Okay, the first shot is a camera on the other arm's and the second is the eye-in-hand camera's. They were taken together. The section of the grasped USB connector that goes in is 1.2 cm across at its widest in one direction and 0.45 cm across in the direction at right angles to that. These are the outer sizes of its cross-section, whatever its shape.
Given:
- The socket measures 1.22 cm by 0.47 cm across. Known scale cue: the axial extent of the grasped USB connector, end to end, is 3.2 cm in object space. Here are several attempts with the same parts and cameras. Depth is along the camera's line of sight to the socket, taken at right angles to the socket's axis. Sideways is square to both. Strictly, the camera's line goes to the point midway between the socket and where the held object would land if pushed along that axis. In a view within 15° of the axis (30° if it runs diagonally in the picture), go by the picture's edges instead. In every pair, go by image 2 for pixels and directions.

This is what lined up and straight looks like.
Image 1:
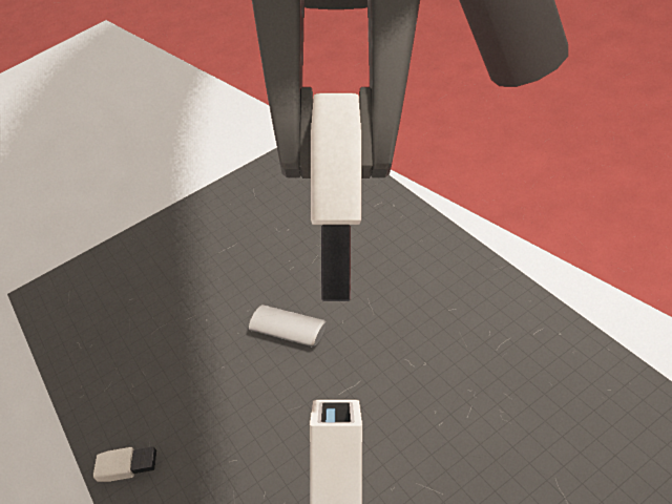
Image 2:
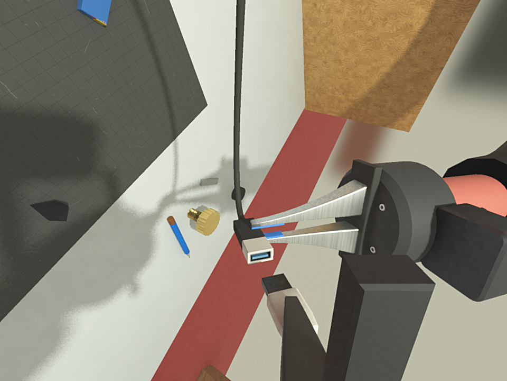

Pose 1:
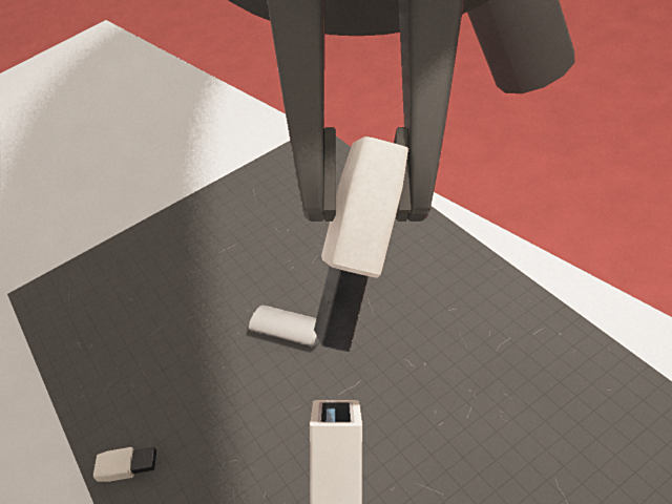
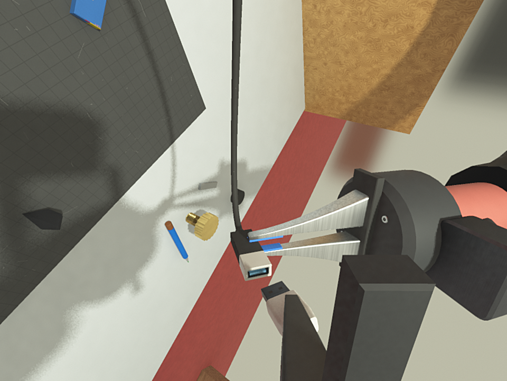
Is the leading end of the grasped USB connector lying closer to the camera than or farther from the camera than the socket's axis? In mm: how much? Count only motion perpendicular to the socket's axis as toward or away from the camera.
2 mm farther
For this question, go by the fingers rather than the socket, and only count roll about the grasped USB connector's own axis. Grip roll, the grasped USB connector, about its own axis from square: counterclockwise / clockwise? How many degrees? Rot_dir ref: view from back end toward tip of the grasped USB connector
8° counterclockwise
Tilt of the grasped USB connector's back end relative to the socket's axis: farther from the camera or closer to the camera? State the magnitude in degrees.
13° closer
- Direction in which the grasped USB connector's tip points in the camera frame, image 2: [-0.29, -0.11, 0.95]
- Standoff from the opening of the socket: 12 mm

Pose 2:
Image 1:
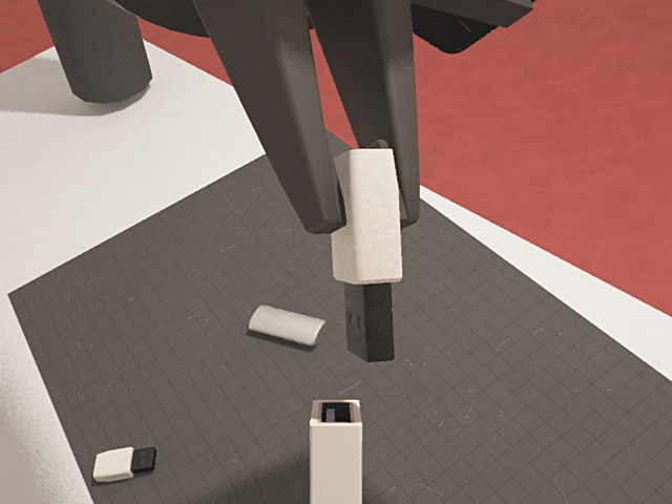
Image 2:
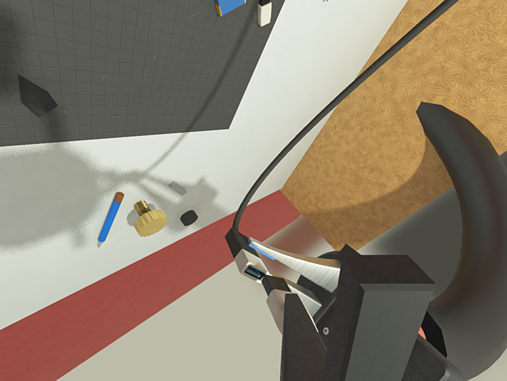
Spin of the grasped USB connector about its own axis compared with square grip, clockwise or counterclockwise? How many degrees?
27° clockwise
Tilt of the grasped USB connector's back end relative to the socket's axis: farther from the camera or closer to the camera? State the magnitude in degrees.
1° farther
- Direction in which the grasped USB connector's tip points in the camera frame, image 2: [-0.29, -0.35, 0.89]
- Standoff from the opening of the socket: 10 mm
